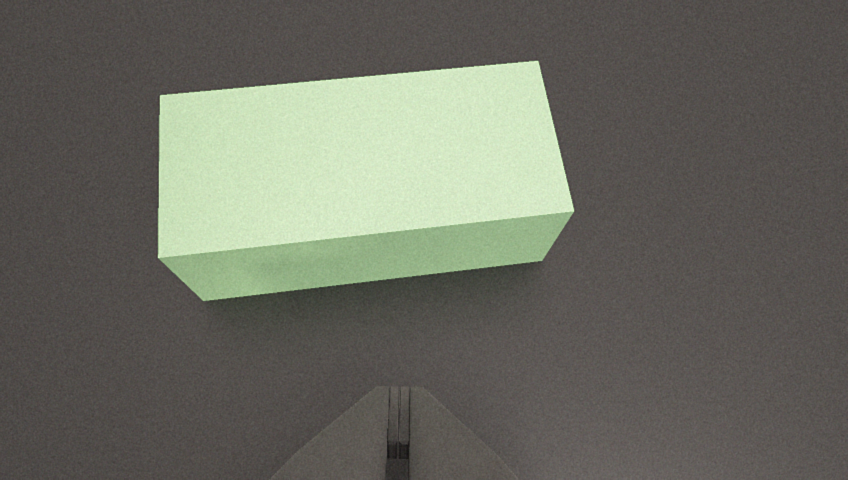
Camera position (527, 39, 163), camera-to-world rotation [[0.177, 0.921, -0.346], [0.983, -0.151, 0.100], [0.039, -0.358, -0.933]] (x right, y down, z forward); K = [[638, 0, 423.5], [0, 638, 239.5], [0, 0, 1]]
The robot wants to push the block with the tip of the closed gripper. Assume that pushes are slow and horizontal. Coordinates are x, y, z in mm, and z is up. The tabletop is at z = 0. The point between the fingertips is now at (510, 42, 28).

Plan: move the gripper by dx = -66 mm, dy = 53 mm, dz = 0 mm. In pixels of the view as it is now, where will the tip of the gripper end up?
(564, 95)

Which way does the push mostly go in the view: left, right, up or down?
up

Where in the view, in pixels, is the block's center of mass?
(365, 184)

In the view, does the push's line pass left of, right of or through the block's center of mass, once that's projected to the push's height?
Right of it

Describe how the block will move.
It slides, and turns counterclockwise by about 30° (seen from above).

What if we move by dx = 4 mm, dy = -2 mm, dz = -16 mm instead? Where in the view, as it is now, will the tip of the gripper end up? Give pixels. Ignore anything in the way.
(391, 420)

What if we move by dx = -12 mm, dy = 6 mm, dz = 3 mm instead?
(418, 329)

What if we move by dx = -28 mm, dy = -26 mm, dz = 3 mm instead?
(261, 283)

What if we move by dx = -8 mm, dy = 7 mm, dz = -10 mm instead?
(425, 357)
